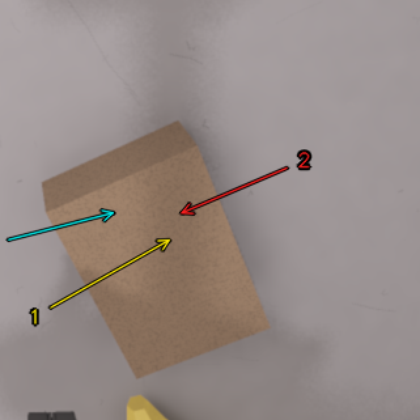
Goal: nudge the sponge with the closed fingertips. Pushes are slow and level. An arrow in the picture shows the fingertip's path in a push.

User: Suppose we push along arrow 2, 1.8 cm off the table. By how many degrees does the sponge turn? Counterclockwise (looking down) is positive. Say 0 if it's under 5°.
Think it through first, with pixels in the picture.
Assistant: The push goes from (287, 167) to (181, 212).
In the picture, it goes mostly left.
The center of mass is at (156, 255). Projected to the push's height, it's at (159, 261).
The push's line passes above the center of mass.
Pushing left, above the center of mass, turns it counterclockwise.
Answer: 15
